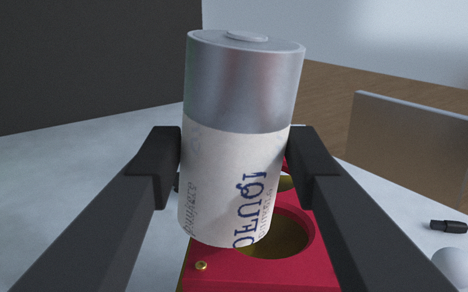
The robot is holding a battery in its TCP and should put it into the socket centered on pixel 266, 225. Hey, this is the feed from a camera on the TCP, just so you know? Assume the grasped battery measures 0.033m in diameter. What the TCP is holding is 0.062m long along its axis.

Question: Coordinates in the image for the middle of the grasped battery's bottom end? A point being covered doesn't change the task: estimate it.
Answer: (224, 215)
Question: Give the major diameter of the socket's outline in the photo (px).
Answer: 86 px
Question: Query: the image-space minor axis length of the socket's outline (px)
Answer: 53 px
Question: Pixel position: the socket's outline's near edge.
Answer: (268, 255)
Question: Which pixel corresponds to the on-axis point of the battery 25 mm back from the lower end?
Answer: (232, 153)
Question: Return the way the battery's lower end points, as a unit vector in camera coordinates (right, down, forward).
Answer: [-0.11, 0.89, 0.43]
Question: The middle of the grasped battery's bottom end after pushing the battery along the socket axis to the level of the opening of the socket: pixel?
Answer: (224, 245)
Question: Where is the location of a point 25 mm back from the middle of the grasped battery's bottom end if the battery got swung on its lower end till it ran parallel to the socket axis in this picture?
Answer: (223, 152)
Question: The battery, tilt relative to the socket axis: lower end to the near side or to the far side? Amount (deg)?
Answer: far side, 1 degree
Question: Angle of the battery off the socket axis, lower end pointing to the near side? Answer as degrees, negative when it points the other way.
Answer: -1
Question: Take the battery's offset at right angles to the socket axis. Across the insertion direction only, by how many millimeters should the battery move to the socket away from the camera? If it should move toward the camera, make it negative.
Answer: +12.9 mm
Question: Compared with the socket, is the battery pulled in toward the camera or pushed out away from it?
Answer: Pulled in
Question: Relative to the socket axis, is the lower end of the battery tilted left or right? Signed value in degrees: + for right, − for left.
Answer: -7
